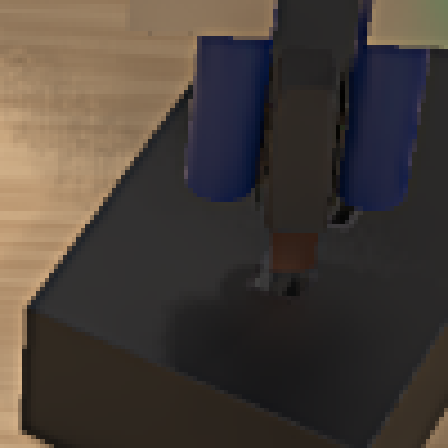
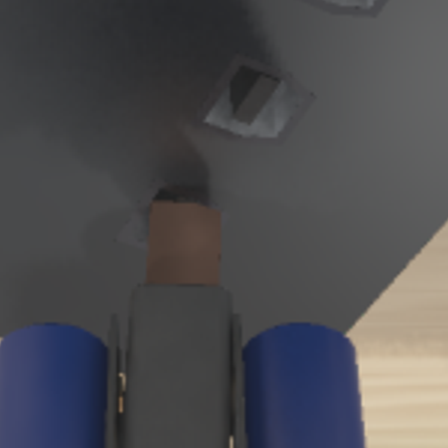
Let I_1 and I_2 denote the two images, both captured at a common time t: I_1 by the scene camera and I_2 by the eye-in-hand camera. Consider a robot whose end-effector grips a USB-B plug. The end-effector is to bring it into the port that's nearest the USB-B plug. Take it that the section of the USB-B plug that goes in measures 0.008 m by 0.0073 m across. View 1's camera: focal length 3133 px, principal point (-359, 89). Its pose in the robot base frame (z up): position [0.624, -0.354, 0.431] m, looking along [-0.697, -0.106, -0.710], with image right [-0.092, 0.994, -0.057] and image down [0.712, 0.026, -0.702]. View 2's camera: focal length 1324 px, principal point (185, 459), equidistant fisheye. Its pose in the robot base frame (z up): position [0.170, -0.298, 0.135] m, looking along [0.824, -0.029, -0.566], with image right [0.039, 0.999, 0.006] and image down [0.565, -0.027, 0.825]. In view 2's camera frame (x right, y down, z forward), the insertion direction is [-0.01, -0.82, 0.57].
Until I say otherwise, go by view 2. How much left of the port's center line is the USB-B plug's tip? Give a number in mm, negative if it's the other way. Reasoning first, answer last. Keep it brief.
Leading end at (186, 226), port at (175, 223)
Gap along the axis ≈ 3.1 mm
Pushed straight in, it lands at (185, 205)
Its miss has a component of 10.4 px right
Scale that way ≈ 9.27 px/mm
Offset = 10.4 / 9.27 = 1.1 mm
Answer: -1.1
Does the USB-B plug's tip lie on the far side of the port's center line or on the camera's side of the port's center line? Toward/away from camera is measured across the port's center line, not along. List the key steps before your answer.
View 2: leading end at (186, 226), port at (175, 223)
View 1: leading end at (292, 253), port at (283, 277)
Let g be the gap along the axis, d the offset away from view 2's camera, and s the offset to the right in view 2
s ≈ 1.1 mm
In view 2 it looks 0.3 mm out along the axis: 0.71 g + 0.7 d = 0.3
In view 1 it looks 4.1 mm out along the axis: 0.67 g - 0.74 d + 0.08 s = 4.1
Solving: g = 3.0 mm, d = -2.7 mm
Answer: camera's side
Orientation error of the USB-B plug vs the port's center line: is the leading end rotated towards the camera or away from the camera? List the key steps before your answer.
If it were straight, the USB-B plug would be seen about 45° from end-on
It's seen about 49° from end-on
Its rear end leans 49 - 45 = 4° away from the camera, so its leading end points towards the camera
Answer: towards
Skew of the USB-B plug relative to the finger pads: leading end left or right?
right
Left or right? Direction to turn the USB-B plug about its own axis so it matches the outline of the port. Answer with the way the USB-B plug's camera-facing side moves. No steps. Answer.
right
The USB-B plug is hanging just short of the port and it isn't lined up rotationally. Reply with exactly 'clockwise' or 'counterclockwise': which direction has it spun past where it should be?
counterclockwise
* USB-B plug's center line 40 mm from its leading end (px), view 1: (304, 94)
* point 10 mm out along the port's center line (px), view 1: (289, 237)
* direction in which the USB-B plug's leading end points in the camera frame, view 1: [0.11, 0.66, 0.74]
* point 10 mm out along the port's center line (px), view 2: (175, 291)
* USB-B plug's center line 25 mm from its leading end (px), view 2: (177, 425)
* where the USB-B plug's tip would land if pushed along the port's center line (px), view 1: (290, 265)
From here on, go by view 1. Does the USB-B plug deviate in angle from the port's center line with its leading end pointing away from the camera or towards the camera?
away
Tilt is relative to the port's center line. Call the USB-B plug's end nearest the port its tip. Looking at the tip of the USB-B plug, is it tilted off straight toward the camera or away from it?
Away
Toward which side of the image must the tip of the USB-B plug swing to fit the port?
Left
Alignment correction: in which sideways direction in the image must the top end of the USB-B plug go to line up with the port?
Right
